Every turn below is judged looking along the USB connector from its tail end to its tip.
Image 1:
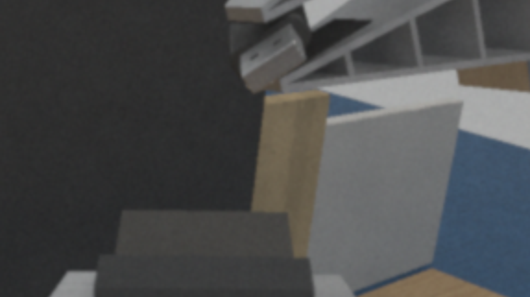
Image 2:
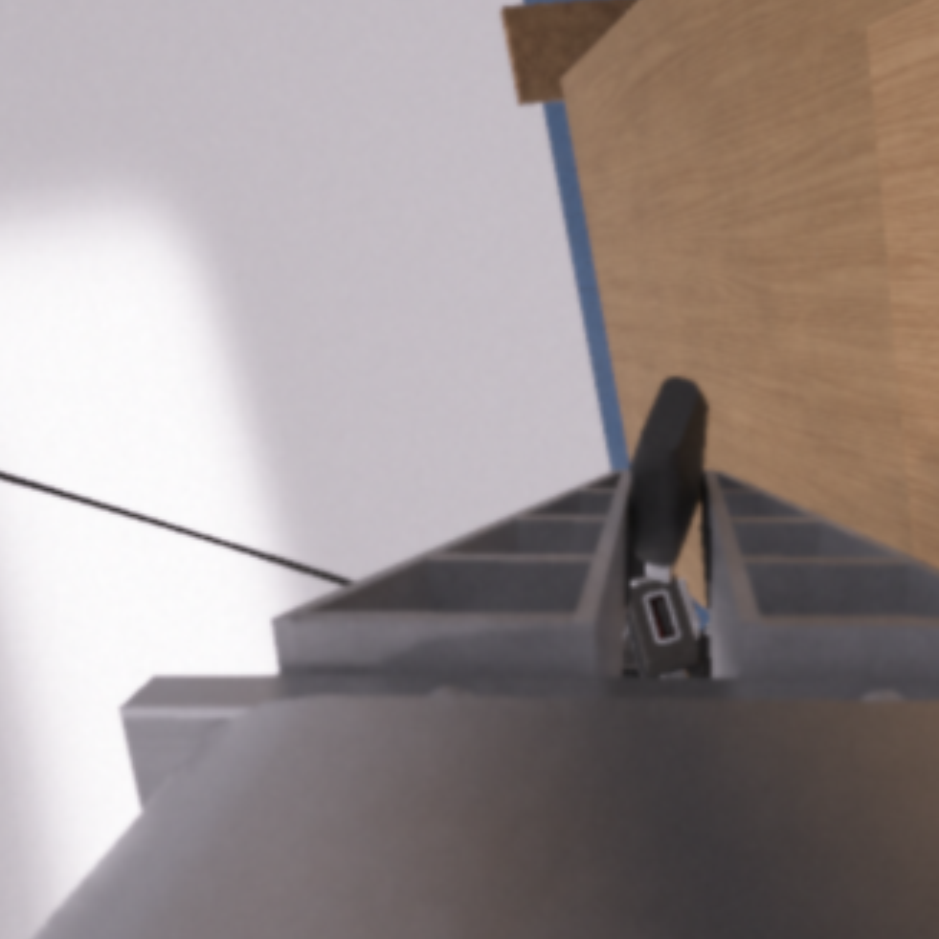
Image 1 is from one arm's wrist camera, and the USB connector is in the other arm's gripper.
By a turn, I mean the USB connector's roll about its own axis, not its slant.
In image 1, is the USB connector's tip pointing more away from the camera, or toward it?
Toward

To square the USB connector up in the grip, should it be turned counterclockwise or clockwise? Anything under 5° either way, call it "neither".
Counterclockwise
